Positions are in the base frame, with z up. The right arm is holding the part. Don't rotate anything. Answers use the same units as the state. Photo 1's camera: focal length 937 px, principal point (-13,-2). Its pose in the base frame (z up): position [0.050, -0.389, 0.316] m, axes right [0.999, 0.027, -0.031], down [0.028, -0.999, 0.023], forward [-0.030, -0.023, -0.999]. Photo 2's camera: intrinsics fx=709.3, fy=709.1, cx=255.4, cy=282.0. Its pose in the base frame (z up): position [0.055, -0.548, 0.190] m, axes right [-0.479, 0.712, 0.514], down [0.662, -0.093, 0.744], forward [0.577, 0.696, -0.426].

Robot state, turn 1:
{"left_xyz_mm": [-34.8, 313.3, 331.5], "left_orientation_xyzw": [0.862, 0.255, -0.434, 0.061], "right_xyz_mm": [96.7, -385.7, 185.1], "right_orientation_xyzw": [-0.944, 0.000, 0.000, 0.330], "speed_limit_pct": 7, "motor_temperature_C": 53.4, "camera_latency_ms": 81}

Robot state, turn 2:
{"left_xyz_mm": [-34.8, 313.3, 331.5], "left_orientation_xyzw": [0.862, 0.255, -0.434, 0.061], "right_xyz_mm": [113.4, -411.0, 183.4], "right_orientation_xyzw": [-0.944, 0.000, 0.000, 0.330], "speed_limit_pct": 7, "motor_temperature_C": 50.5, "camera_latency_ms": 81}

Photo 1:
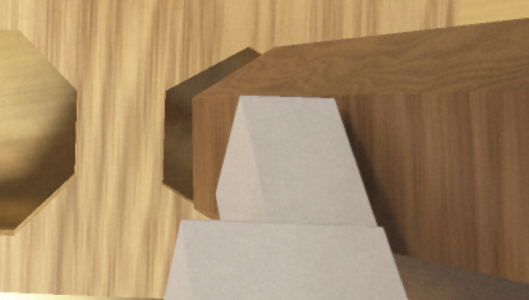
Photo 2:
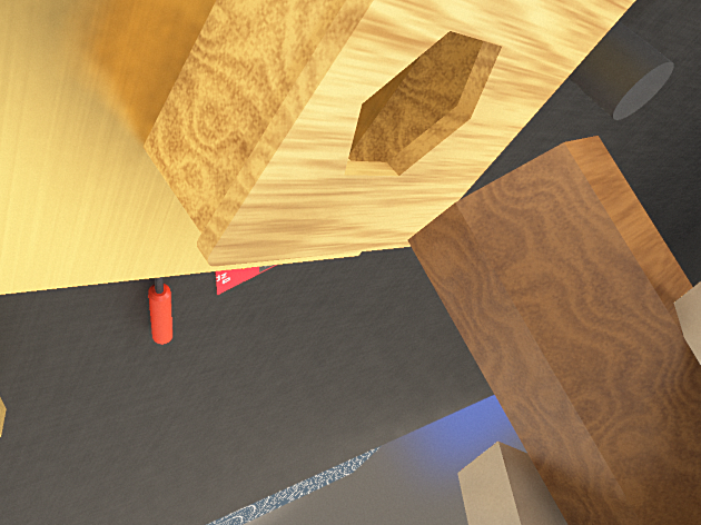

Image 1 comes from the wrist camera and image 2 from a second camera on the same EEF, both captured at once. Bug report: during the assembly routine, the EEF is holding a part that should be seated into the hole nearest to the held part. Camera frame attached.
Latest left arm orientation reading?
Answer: [0.862, 0.255, -0.434, 0.061]
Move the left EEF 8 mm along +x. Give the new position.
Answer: [-26.8, 313.3, 331.5]
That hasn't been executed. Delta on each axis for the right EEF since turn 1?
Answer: [16.7, -25.3, -1.7]
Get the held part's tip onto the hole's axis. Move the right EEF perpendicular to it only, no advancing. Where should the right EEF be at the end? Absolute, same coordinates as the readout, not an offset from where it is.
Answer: [113.4, -412.7, 183.4]
